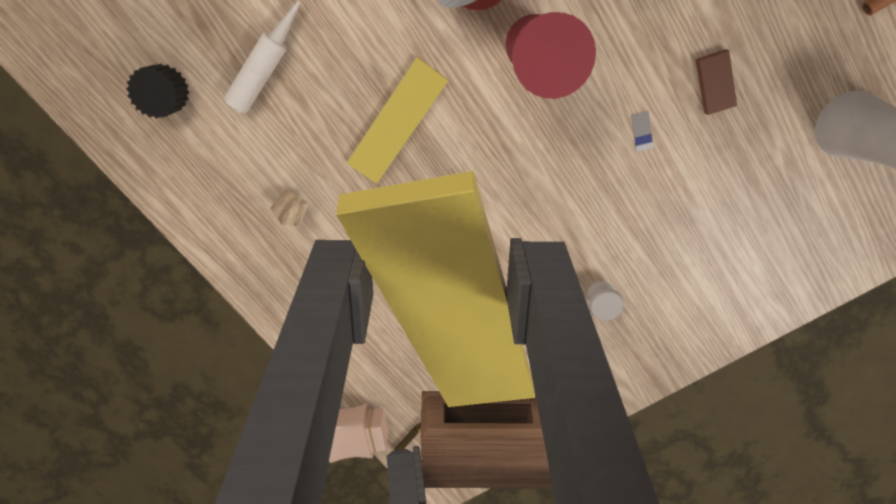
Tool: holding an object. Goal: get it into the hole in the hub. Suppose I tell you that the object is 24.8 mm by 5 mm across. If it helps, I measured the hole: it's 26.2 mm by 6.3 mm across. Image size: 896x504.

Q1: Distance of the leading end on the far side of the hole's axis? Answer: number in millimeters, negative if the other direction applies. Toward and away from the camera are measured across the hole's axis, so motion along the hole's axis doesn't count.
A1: 0.2
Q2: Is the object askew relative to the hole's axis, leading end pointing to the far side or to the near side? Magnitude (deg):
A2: 6° to the far side
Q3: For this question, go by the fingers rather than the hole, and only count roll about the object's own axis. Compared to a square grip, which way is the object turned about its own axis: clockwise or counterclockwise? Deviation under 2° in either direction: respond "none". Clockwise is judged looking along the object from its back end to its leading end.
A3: none
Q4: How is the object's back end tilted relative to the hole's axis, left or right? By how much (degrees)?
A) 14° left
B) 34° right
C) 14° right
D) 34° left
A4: A
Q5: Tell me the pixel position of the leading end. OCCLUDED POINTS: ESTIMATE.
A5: (490, 394)
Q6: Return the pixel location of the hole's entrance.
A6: (488, 412)
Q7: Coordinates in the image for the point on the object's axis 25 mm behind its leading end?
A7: (473, 353)
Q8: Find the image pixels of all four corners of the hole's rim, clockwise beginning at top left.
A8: (444, 402), (531, 403), (533, 422), (444, 422)
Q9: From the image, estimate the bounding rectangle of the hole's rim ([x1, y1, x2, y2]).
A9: [444, 402, 533, 422]
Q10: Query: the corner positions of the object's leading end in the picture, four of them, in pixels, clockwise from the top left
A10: (448, 391), (533, 381), (535, 397), (448, 407)
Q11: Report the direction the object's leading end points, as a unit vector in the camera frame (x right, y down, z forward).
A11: [0.23, 0.60, 0.77]
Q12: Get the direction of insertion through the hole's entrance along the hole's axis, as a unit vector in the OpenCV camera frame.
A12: [-0.01, 0.65, 0.76]
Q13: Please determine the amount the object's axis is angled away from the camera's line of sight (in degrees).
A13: 26
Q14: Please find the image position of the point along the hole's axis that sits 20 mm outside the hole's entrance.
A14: (493, 379)
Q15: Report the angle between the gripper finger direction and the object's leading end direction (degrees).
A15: 69
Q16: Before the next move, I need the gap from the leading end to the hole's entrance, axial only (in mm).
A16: 11.0
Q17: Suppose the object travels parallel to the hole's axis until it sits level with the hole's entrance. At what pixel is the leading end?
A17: (488, 411)
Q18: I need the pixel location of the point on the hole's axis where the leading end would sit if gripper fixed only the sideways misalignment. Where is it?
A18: (490, 395)
